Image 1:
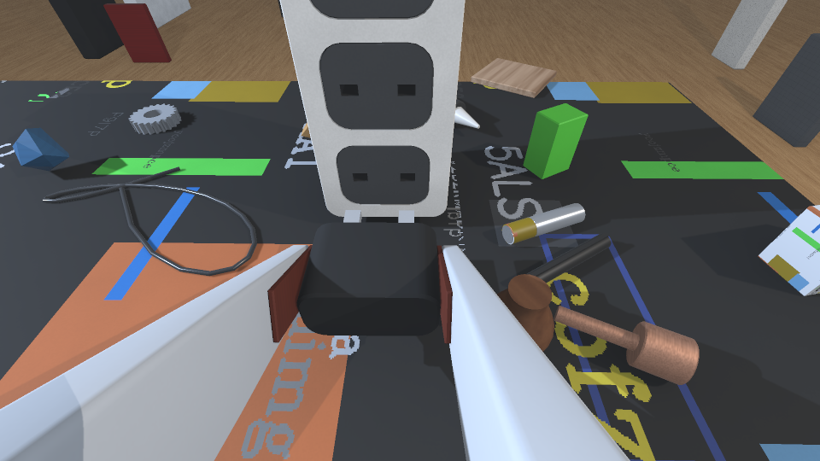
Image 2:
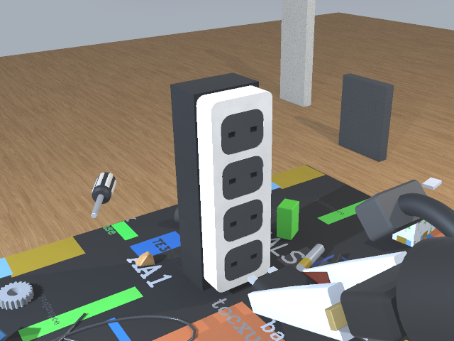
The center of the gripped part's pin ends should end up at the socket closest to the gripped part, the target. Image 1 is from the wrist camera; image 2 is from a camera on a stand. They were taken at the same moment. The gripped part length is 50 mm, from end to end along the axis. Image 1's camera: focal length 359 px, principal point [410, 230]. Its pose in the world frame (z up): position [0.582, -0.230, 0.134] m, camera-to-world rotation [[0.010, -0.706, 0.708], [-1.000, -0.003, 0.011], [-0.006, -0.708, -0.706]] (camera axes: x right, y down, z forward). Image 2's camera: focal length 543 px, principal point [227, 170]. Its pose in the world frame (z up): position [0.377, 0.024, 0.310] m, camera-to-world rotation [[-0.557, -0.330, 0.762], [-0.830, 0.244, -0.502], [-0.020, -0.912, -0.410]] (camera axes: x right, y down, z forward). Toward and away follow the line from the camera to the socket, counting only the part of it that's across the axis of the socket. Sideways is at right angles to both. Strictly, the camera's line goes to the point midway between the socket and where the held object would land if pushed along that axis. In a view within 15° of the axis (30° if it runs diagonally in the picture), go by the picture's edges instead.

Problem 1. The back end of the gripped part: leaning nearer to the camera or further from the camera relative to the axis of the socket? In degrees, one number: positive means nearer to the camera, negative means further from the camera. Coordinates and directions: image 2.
0
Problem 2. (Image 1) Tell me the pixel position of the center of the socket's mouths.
[383, 177]
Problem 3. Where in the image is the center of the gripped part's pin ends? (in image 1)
[380, 213]
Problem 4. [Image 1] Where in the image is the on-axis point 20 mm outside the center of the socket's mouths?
[381, 205]
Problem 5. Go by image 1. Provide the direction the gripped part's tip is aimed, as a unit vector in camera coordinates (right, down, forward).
[0.01, -0.71, 0.71]
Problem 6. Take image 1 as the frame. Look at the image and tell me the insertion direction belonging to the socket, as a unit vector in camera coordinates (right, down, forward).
[0.01, -0.71, 0.71]
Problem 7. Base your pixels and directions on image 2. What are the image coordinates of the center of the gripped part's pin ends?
[260, 273]
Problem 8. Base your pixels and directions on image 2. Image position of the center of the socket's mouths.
[244, 260]
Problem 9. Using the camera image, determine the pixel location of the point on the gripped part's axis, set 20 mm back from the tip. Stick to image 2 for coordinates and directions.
[274, 284]
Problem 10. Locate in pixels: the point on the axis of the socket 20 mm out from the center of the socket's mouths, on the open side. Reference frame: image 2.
[257, 270]
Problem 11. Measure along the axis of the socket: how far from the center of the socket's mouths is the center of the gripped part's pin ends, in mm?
24.7 mm
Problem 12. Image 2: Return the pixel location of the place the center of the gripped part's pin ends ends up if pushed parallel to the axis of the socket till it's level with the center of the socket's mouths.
[244, 260]
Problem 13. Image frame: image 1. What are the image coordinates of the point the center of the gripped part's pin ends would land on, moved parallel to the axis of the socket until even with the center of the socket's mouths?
[383, 177]
